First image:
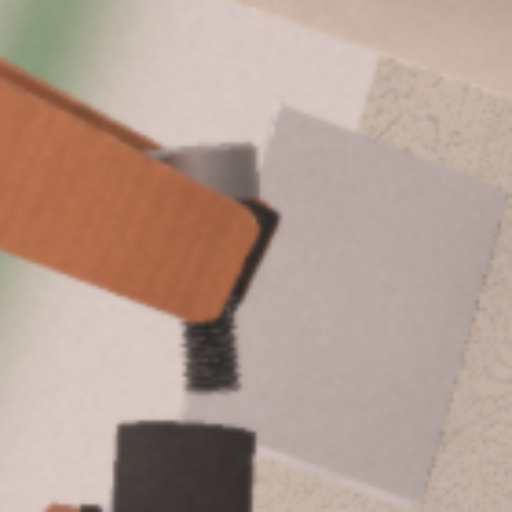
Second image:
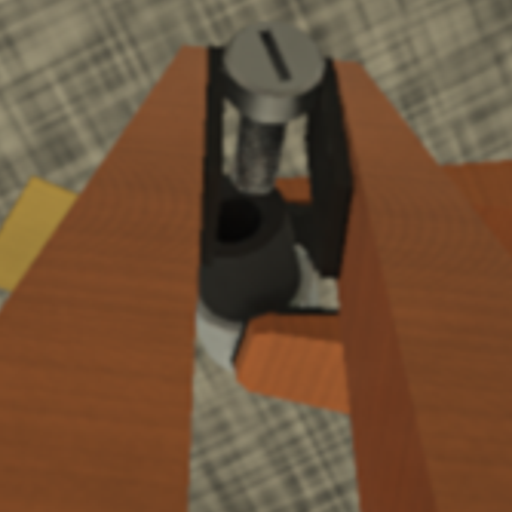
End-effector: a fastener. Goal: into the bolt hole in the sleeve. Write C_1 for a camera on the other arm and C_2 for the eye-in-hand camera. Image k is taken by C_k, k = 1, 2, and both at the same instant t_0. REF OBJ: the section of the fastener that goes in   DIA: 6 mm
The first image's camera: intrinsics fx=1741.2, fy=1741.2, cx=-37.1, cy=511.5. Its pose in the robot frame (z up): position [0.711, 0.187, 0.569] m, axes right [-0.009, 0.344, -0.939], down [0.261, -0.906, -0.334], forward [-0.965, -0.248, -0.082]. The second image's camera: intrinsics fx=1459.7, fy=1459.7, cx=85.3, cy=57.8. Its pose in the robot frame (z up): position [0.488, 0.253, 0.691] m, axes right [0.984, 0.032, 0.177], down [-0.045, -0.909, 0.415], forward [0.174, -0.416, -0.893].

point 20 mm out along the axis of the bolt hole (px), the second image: (202, 106)
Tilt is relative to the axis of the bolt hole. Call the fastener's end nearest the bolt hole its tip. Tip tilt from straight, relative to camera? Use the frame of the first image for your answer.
14° away from the camera.
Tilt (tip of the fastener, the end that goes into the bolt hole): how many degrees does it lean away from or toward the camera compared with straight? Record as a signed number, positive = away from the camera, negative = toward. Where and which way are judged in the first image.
14°
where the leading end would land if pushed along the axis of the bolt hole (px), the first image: (210, 427)
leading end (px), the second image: (253, 176)
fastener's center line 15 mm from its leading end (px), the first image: (203, 238)
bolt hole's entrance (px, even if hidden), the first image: (186, 430)
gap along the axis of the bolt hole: 3.6 mm
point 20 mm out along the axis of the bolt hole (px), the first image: (198, 235)
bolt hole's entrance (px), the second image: (231, 213)
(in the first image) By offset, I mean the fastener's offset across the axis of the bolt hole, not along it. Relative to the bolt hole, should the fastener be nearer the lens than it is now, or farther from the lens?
Farther
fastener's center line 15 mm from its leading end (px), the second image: (266, 103)
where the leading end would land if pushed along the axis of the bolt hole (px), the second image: (258, 194)
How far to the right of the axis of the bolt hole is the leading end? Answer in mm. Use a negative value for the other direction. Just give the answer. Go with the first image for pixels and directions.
2.4
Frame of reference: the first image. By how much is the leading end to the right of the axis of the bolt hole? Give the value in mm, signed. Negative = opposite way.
2.4
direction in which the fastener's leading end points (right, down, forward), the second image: [-0.01, 0.64, 0.77]
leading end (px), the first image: (212, 390)
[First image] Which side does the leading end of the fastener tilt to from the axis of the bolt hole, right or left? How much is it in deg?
7° right
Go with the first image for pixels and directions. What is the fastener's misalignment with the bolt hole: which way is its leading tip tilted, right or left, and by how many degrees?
Right, 7 degrees
